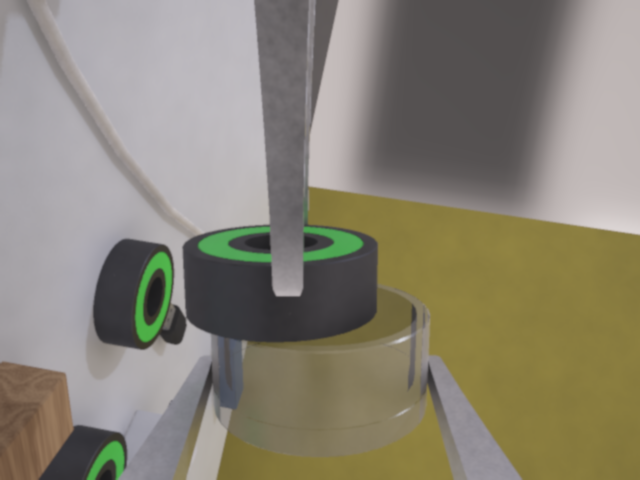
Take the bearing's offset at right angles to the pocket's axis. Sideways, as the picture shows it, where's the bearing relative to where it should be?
Too far left

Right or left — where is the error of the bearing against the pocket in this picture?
Left
